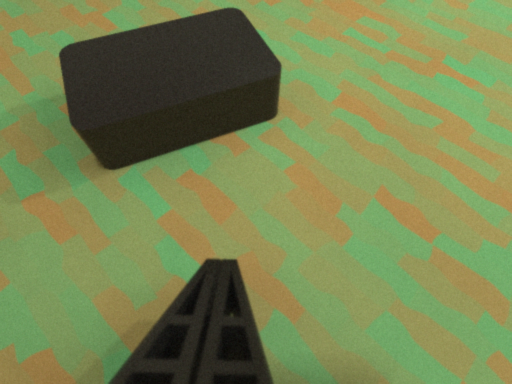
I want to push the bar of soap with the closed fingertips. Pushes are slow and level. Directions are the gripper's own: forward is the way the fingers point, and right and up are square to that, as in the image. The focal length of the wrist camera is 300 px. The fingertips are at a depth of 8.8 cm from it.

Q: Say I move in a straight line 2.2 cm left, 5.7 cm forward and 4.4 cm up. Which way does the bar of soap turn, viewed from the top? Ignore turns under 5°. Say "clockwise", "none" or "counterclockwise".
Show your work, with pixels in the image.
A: The push goes from (222, 278) to (182, 104).
In the image, it goes mostly up.
The center of mass is at (175, 83).
The push's line passes through the center of mass.
Pushing up, through the center of mass, slides it with almost no turn.
Answer: none
